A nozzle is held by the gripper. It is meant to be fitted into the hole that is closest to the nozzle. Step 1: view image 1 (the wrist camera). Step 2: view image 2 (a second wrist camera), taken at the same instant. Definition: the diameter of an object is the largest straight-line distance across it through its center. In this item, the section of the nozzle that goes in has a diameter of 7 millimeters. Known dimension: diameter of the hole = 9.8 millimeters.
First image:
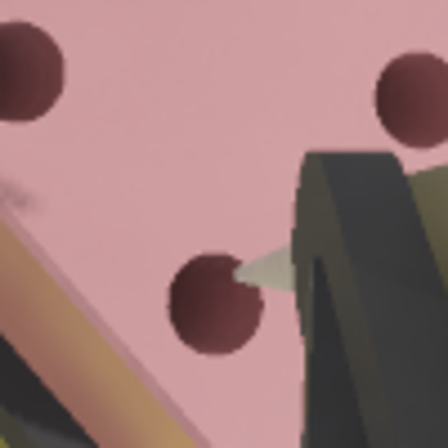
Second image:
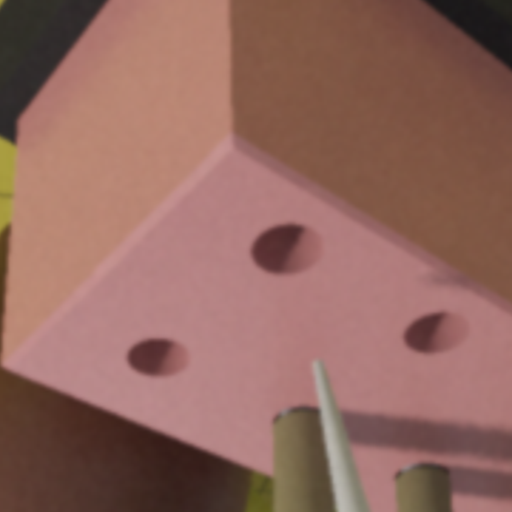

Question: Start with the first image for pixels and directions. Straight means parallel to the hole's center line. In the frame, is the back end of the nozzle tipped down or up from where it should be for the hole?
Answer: up

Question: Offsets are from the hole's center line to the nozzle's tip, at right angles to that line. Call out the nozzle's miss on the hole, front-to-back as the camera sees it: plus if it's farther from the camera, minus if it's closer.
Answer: -4 mm

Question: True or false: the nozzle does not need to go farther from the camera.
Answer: False

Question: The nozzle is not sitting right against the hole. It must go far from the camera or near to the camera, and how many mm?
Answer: Far from the camera, by 4 mm.

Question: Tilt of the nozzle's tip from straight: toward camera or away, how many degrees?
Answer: Away, 9.5°

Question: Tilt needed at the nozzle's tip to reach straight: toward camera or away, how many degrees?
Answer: Toward, 9.5°

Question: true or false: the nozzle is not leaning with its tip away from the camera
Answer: false

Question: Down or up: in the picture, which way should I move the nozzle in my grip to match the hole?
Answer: down
